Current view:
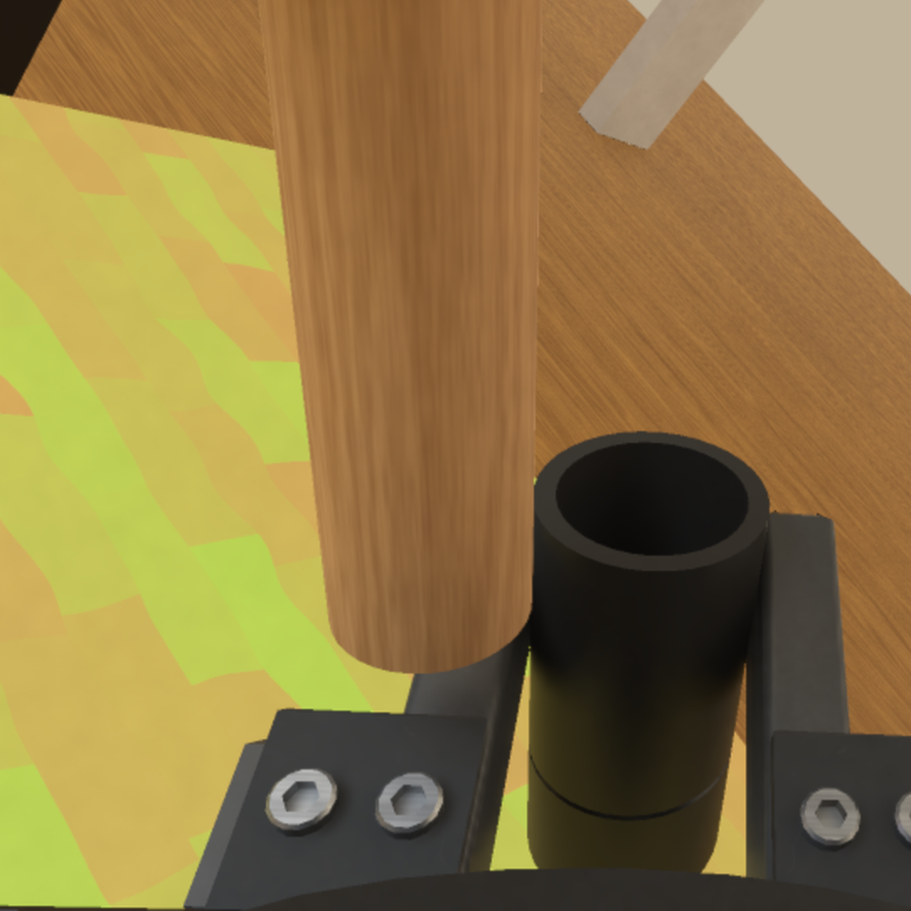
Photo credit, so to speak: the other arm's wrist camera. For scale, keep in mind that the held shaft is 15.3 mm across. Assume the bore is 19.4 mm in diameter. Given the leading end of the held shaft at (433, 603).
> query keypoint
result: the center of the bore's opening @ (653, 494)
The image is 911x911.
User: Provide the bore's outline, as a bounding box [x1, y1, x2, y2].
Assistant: [555, 442, 748, 555]
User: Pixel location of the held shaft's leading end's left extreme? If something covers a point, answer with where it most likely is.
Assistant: (330, 605)
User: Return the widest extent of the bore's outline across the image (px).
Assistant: 193 px
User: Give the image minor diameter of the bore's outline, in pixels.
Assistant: 113 px
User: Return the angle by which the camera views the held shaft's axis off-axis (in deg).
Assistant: 48°
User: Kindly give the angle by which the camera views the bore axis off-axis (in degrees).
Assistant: 54°
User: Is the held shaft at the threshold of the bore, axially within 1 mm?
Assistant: No
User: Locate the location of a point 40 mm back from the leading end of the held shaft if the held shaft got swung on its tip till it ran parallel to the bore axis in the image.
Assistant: (410, 104)
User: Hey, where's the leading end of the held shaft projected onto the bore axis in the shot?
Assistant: (656, 470)
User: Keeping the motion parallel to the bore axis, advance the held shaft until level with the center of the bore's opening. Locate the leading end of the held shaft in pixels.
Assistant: (434, 631)
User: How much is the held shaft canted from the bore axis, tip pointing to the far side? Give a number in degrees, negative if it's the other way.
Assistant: 0
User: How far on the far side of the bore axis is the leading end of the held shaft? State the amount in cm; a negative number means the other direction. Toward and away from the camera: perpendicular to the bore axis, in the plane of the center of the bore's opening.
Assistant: -1.9
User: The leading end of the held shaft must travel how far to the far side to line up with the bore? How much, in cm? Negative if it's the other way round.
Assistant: 1.9
